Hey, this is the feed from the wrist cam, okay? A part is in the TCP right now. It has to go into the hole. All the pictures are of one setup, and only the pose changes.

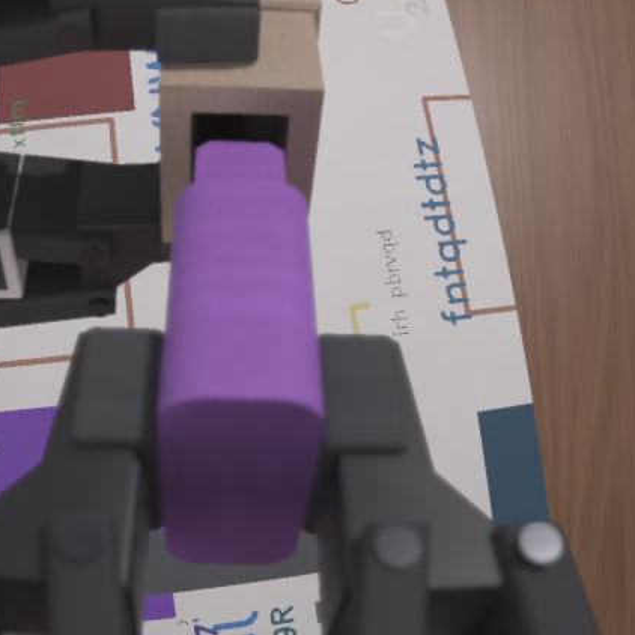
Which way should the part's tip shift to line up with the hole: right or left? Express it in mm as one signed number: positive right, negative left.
0.0
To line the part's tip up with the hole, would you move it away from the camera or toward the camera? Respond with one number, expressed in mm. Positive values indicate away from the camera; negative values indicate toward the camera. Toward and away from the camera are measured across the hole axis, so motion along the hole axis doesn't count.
0.0
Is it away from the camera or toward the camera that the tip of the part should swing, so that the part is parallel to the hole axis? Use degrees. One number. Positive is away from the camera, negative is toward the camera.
0
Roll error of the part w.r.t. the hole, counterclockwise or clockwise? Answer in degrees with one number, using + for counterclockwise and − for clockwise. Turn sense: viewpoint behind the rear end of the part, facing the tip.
0
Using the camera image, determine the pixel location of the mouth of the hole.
(237, 171)
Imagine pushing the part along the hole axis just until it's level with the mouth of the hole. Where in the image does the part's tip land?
(237, 171)

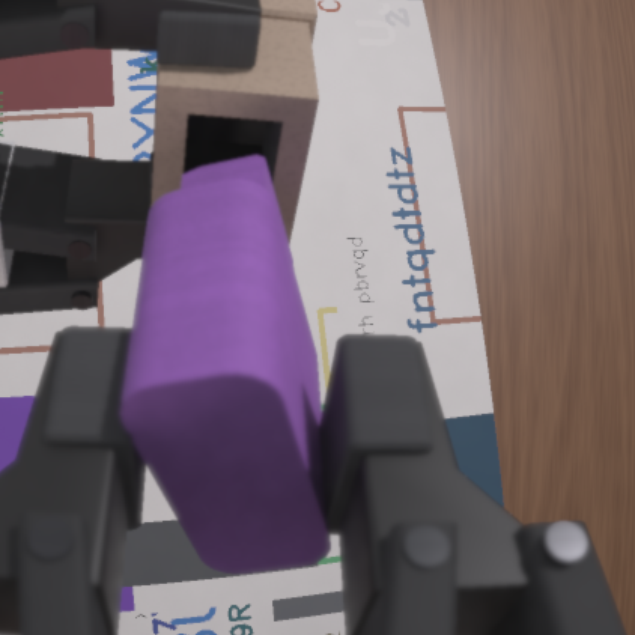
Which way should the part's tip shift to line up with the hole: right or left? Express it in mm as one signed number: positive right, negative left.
-2.0
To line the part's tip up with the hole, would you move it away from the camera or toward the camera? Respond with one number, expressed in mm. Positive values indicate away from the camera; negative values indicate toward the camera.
-1.3
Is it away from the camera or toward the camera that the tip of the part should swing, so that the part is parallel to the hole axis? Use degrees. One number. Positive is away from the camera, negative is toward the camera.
-5
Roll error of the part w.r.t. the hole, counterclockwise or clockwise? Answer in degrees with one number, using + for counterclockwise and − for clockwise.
20
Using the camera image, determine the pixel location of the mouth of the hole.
(228, 173)
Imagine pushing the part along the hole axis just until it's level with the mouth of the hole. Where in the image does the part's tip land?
(240, 179)

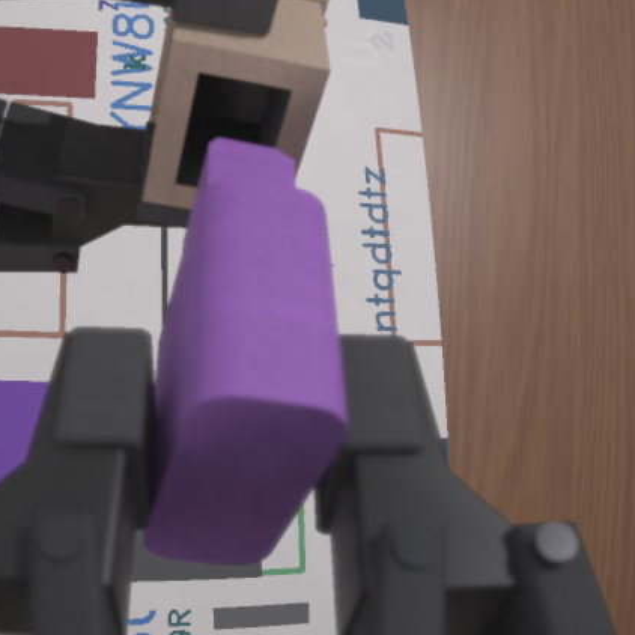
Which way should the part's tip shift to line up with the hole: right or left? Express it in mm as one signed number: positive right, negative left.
-1.1
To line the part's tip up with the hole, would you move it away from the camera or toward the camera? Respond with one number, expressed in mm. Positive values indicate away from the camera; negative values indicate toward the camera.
-2.6
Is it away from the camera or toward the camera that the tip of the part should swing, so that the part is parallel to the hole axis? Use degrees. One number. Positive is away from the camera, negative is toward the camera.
2
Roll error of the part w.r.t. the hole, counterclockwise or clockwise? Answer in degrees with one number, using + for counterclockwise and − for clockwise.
-1
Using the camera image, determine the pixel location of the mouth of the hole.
(231, 138)
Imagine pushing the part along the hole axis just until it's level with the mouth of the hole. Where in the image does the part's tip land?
(236, 151)

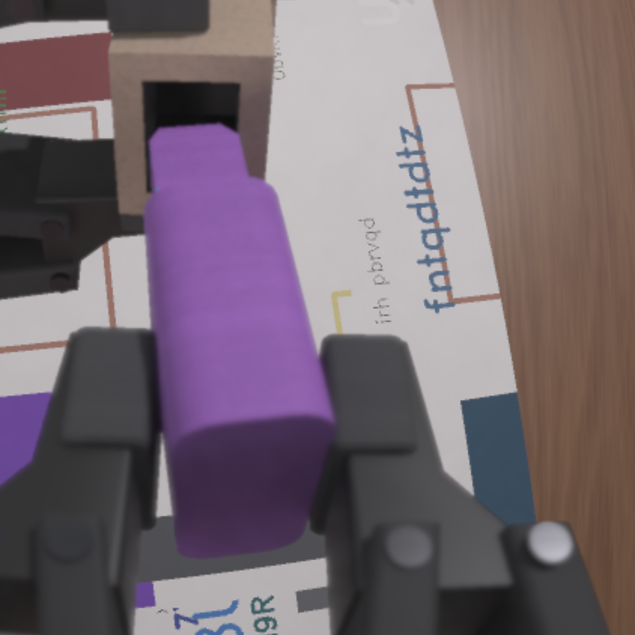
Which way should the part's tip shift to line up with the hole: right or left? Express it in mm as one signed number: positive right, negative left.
0.0
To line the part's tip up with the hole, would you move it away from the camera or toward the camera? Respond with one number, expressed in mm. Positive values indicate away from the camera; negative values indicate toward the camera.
-0.1
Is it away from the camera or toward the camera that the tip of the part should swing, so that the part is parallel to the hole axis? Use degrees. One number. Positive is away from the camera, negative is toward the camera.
5
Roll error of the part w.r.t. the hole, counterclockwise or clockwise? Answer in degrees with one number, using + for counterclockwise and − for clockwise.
0
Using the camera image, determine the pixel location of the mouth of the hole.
(190, 140)
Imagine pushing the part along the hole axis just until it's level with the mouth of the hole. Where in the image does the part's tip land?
(190, 140)

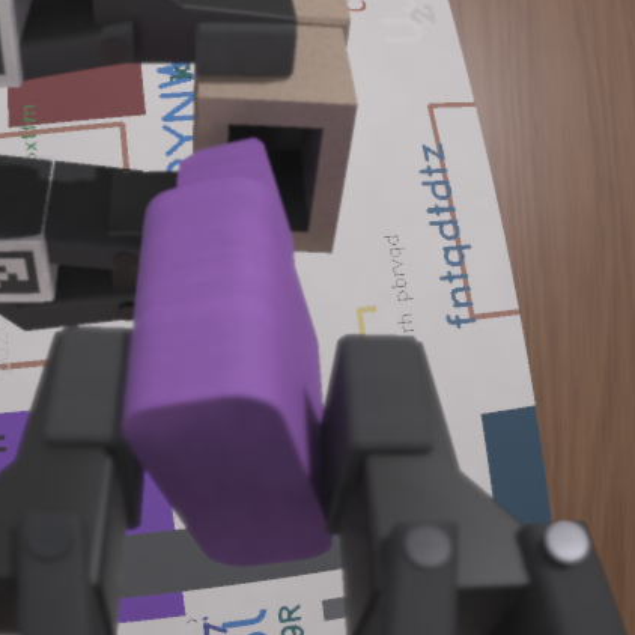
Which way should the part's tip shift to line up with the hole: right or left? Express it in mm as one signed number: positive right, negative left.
5.4
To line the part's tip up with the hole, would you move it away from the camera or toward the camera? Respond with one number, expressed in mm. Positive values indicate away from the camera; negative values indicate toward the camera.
4.4
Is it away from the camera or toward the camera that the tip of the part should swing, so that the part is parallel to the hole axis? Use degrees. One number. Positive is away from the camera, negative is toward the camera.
0
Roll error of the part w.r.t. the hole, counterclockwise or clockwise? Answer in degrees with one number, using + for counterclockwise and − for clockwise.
18
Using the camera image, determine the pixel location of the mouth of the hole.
(270, 181)
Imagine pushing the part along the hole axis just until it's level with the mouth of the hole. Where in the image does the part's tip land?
(238, 161)

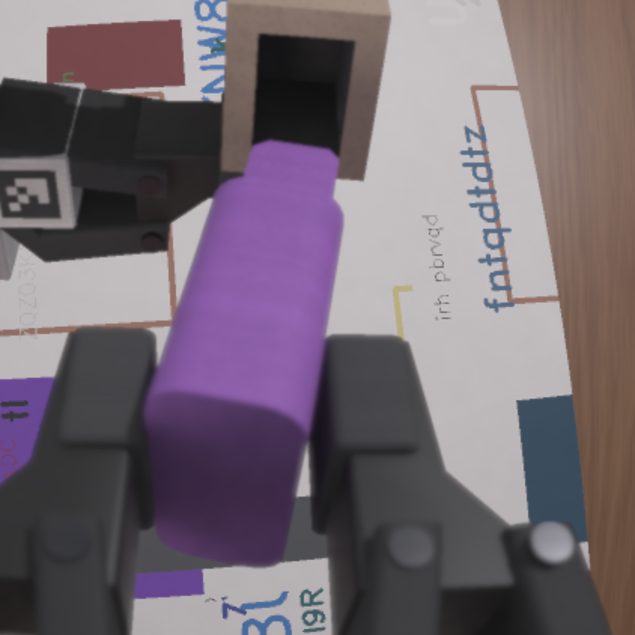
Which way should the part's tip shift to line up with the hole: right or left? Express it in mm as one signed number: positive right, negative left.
0.8
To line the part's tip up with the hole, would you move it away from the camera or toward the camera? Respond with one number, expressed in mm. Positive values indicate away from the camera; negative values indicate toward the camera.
-9.3
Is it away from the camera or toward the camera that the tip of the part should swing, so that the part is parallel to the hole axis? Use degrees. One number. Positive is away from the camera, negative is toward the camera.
1
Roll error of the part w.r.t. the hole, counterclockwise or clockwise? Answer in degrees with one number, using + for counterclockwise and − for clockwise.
0
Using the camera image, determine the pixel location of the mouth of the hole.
(301, 97)
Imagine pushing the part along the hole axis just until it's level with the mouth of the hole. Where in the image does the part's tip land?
(296, 142)

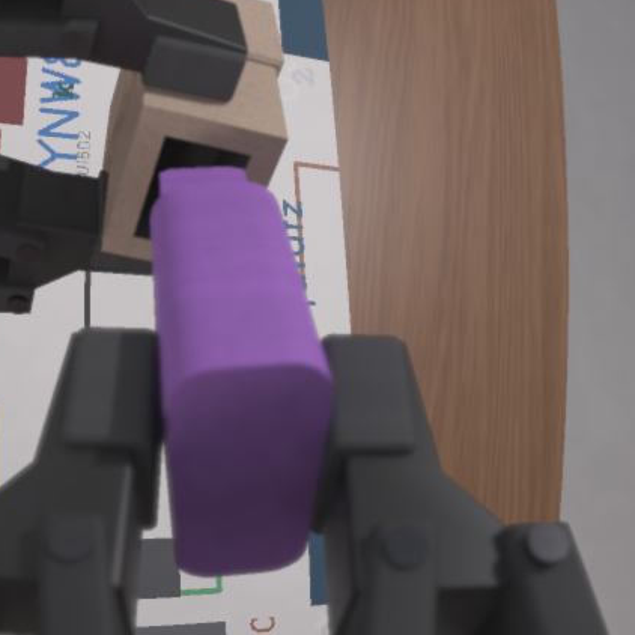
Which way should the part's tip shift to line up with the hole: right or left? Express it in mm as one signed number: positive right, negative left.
-1.4
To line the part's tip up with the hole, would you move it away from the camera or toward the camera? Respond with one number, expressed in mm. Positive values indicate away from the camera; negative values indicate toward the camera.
5.1
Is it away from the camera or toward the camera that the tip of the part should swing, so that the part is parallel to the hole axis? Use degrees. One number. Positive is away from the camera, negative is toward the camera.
-4
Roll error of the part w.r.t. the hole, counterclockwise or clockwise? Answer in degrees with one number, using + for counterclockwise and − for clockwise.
16
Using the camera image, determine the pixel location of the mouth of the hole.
(189, 197)
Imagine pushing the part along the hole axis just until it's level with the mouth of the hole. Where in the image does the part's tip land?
(197, 173)
